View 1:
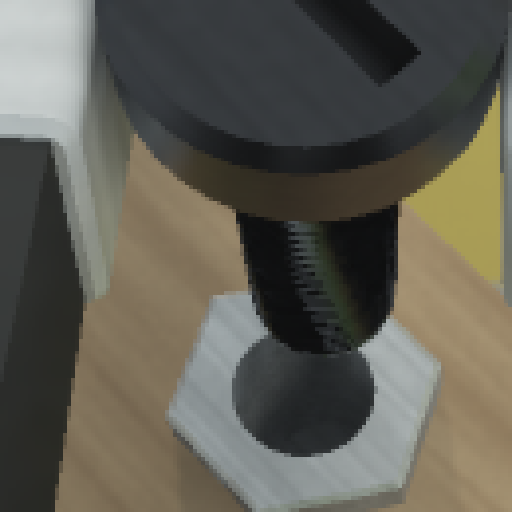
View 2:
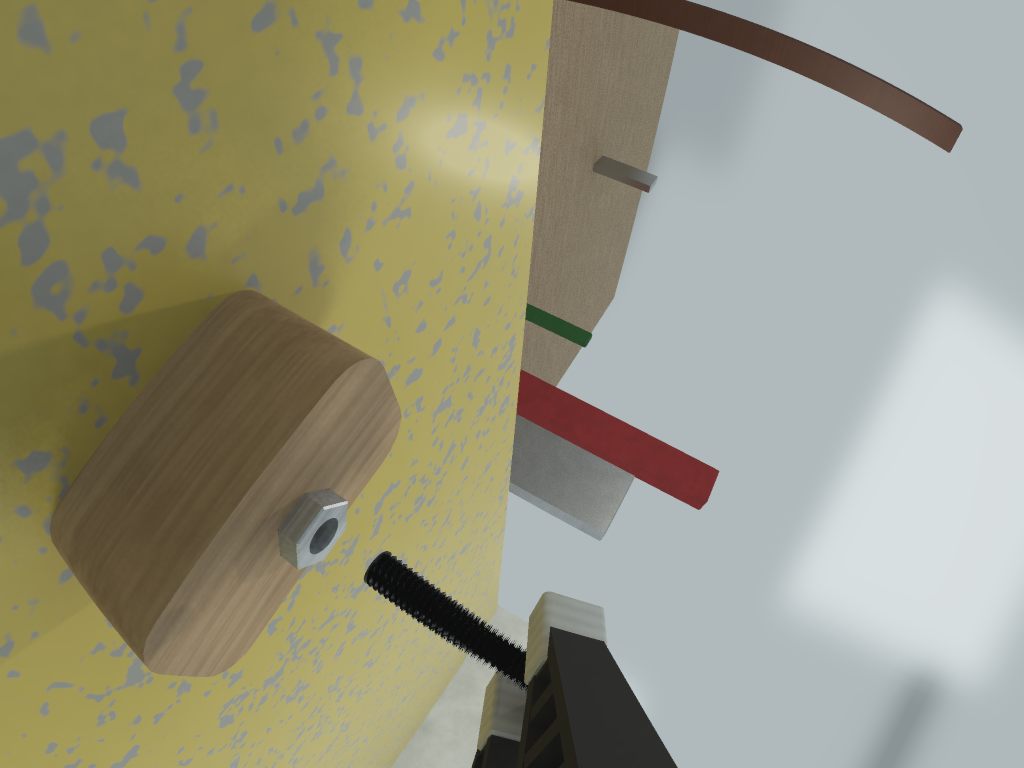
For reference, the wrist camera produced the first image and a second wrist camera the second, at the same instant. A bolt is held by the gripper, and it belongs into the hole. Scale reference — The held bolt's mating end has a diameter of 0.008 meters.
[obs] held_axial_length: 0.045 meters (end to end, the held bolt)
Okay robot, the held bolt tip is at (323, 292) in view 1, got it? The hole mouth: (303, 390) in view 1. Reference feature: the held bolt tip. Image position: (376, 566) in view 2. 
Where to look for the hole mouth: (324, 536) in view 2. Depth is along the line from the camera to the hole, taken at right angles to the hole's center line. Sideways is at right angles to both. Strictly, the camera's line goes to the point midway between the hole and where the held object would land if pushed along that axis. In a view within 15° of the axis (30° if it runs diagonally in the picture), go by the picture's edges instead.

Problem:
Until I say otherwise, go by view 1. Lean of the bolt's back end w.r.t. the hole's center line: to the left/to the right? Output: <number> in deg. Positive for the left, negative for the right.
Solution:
-2
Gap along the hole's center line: 10.7 mm
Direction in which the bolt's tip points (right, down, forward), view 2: [-0.83, -0.48, 0.27]

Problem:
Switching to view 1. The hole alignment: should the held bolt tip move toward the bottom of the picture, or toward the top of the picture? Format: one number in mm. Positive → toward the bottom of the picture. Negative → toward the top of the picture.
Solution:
3.2

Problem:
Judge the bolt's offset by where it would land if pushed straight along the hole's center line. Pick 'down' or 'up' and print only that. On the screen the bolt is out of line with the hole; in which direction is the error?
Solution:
up
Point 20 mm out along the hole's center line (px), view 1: (277, 299)
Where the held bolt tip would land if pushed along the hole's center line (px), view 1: (333, 341)

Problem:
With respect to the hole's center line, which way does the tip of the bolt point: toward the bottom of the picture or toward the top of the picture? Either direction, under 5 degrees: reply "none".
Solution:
none

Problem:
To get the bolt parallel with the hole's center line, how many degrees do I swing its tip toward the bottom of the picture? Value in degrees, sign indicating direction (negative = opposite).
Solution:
2
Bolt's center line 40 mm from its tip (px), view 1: (305, 27)
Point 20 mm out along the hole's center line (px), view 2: (409, 595)
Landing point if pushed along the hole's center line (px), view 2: (333, 535)
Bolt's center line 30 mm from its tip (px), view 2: (508, 658)

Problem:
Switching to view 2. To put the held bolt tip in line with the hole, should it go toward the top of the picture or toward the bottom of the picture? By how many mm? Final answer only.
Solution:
Down, 1.1 mm

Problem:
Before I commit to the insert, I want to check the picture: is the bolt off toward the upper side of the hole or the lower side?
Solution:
It's off toward the upper side in the picture.

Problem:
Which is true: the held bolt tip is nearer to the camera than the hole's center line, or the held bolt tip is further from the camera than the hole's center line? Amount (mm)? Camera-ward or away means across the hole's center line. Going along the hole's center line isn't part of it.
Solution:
Further, 3.4 mm
